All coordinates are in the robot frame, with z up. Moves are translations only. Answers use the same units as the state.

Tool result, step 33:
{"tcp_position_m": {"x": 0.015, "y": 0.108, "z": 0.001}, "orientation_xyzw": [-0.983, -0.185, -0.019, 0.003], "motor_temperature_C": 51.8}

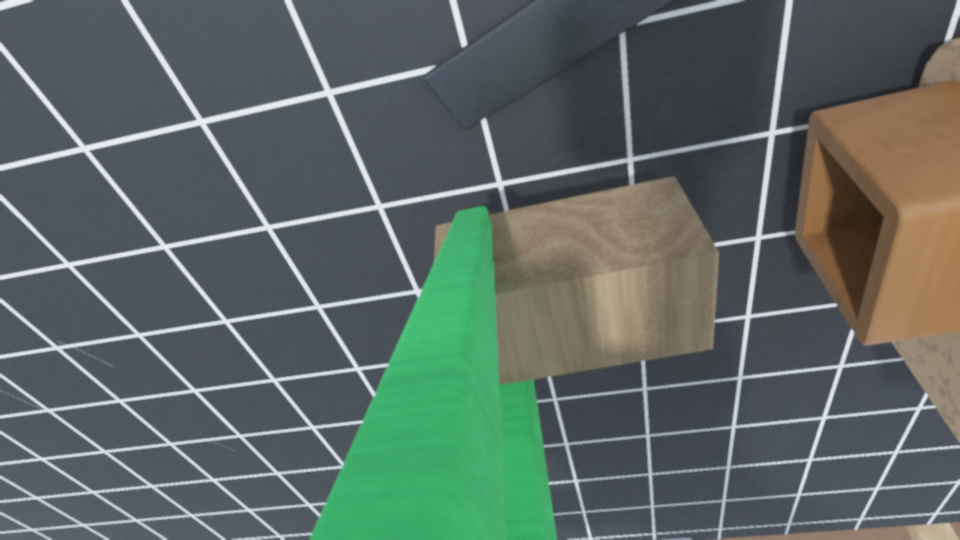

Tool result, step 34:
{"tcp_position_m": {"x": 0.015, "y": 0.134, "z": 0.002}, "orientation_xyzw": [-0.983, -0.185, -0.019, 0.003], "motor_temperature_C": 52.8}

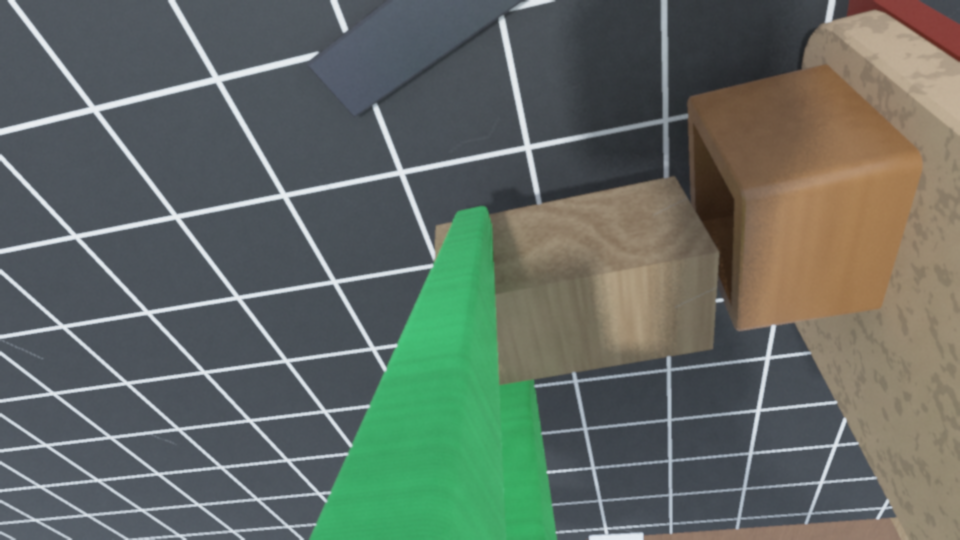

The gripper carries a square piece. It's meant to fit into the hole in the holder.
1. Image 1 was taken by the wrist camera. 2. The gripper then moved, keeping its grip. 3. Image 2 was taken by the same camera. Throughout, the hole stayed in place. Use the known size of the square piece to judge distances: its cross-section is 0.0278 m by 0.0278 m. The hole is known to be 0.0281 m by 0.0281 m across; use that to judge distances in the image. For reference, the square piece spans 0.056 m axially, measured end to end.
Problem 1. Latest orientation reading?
[-0.983, -0.185, -0.019, 0.003]

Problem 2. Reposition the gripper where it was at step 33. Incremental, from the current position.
{"x": 0.000, "y": -0.026, "z": -0.001}
